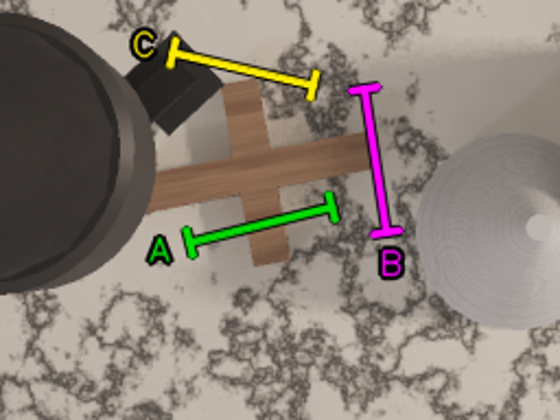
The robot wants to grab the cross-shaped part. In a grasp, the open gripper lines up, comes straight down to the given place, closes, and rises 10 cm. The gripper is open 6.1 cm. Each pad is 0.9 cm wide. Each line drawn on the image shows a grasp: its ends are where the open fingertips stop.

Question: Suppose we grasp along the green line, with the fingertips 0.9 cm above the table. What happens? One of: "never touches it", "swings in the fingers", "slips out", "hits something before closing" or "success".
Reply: success
